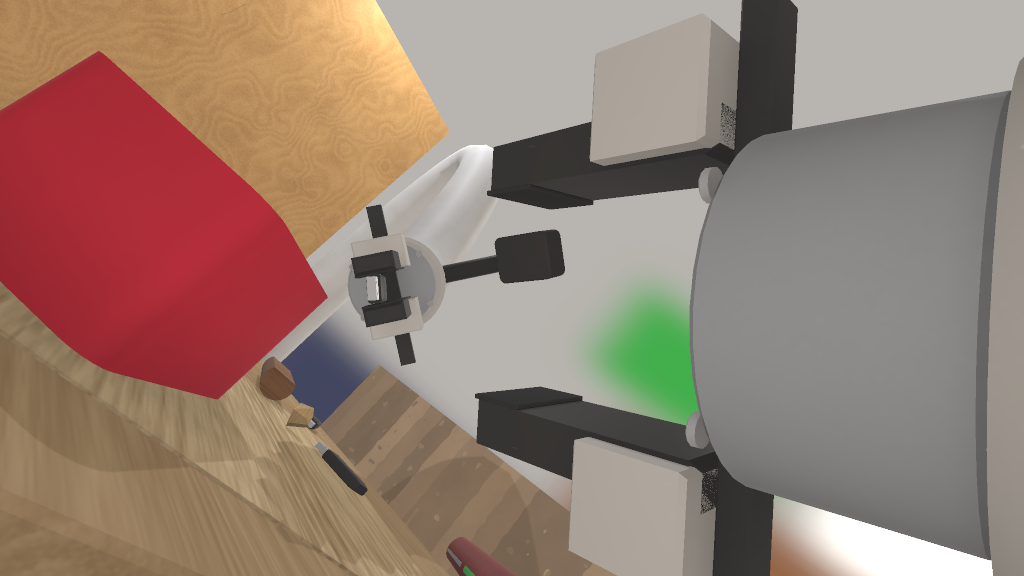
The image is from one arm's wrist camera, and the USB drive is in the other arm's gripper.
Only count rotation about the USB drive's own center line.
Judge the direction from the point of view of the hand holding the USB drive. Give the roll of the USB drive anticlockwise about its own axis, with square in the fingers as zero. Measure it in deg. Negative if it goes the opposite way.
+8

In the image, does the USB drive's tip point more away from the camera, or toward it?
Toward

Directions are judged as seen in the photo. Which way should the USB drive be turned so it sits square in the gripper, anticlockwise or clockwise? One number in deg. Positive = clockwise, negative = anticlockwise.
-8
